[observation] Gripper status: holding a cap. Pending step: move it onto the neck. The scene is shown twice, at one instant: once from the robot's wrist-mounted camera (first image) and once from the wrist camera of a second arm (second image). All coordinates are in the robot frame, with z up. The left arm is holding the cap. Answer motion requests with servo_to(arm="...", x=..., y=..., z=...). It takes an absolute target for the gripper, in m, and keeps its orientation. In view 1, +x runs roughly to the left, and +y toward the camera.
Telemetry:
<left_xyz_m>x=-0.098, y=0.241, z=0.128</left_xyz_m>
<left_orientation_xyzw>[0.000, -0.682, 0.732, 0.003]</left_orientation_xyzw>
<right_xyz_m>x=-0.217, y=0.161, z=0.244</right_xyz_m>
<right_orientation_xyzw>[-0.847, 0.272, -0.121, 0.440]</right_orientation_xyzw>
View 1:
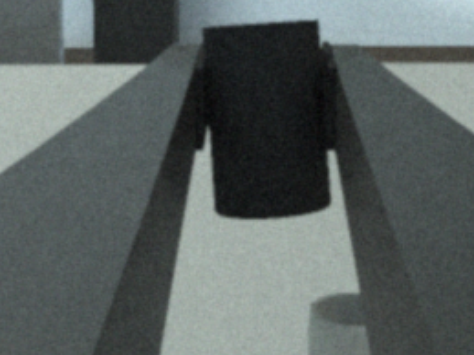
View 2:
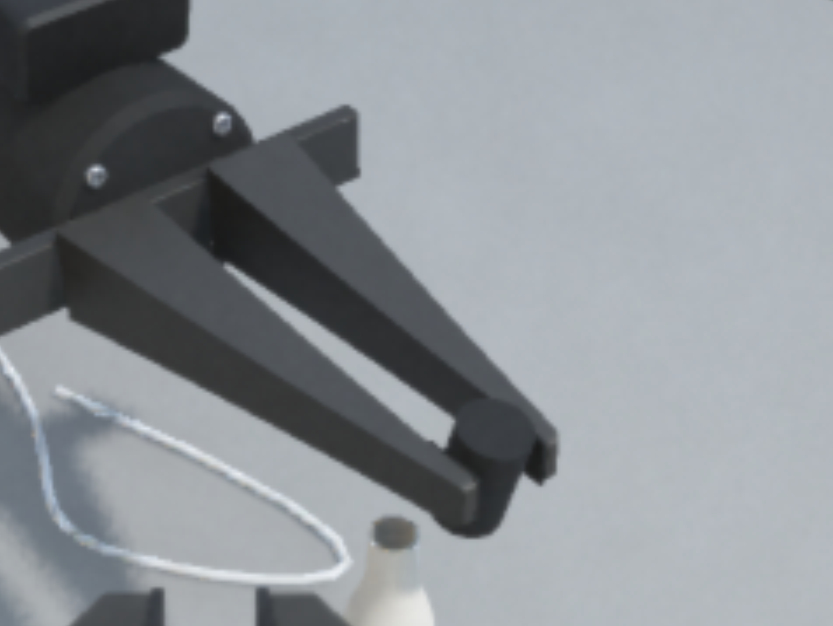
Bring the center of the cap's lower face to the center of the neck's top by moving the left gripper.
servo_to(arm="left", x=-0.108, y=0.251, z=0.118)
